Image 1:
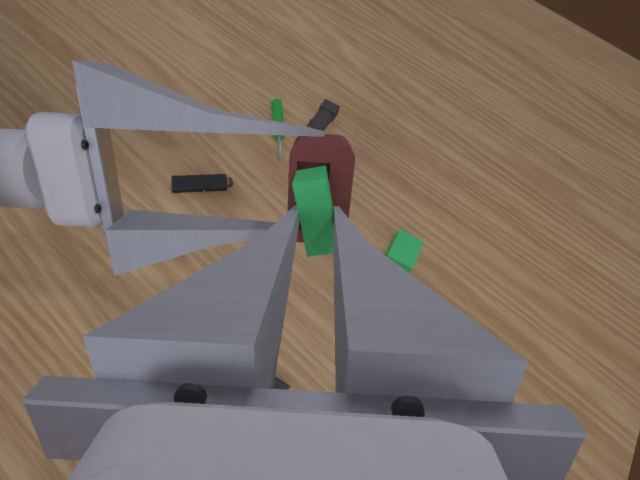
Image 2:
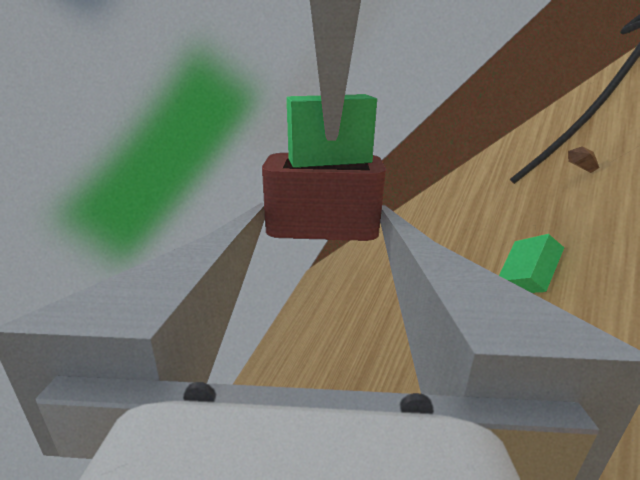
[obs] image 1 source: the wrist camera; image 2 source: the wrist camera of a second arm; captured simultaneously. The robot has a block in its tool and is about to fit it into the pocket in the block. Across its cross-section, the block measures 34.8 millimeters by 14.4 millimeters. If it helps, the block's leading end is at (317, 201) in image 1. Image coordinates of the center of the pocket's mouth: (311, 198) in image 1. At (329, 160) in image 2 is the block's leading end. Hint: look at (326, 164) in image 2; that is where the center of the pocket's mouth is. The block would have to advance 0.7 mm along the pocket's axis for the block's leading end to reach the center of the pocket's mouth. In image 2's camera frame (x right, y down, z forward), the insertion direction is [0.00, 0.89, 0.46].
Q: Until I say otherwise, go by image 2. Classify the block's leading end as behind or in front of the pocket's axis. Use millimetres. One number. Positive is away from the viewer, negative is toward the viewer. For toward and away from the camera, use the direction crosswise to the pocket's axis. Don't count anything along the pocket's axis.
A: 3
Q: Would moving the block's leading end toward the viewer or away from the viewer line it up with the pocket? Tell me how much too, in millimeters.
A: Toward, 3 mm
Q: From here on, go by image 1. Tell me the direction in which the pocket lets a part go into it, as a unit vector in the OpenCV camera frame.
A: [0.03, -0.41, 0.91]
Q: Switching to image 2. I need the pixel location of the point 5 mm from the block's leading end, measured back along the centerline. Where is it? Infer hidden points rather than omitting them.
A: (329, 149)
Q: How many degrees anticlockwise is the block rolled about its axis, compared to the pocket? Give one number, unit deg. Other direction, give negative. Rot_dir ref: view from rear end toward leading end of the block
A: 13.9
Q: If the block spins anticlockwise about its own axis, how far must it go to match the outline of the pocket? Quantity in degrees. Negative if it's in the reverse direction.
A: -13.9
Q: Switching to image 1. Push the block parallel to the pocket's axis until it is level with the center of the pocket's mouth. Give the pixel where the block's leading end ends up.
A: (317, 201)
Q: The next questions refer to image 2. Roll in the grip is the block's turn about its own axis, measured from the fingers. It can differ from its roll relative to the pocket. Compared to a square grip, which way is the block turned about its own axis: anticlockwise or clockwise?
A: Anticlockwise
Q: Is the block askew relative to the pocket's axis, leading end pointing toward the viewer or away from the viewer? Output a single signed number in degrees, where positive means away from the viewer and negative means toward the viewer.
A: 1.2
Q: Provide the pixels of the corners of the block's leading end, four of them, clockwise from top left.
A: (288, 158), (362, 154), (372, 163), (293, 167)
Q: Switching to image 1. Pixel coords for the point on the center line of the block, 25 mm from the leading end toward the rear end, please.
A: (316, 218)
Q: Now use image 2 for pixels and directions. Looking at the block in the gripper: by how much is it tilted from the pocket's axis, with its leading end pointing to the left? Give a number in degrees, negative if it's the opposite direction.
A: -0.6
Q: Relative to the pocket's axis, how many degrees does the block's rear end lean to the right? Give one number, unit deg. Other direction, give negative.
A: -0.6
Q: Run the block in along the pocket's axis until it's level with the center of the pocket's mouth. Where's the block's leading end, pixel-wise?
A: (329, 162)
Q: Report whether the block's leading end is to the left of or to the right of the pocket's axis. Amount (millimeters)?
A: Right, 1 mm
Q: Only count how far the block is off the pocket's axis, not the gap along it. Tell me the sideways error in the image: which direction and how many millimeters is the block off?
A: Right, 1 mm
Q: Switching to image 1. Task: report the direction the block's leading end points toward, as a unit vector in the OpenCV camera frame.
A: [0.05, -0.40, 0.91]
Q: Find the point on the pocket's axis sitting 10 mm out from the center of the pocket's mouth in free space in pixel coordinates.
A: (311, 204)
